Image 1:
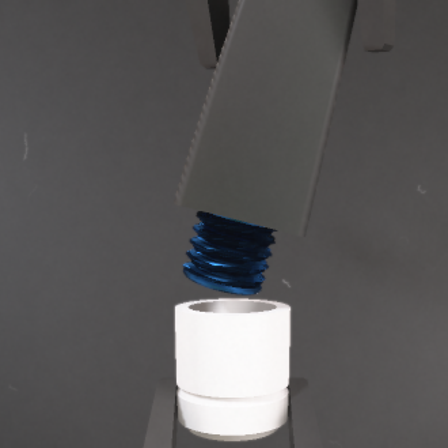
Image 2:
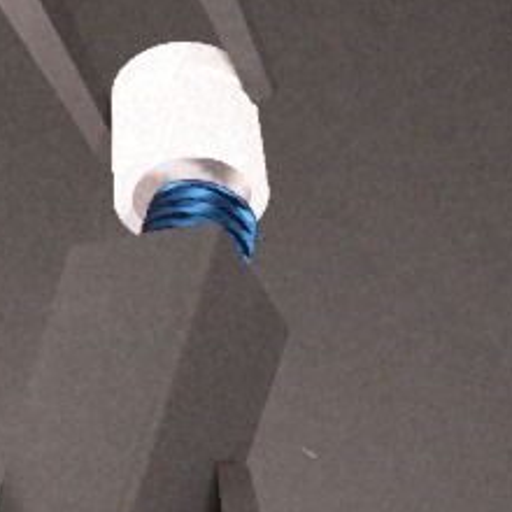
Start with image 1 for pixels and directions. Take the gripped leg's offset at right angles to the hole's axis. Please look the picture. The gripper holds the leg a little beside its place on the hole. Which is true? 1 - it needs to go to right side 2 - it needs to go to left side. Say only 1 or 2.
1

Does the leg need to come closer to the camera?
No.

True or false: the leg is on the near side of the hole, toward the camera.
True

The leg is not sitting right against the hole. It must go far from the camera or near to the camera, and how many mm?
Far from the camera, by 0.7 mm.

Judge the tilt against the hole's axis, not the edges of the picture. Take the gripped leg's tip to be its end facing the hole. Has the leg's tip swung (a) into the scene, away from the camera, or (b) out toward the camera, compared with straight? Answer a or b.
a

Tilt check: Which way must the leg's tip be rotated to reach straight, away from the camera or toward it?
The tip must be rotated 9° toward the camera.

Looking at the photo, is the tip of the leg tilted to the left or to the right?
To the left.

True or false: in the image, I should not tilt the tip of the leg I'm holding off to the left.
True

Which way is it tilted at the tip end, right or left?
left
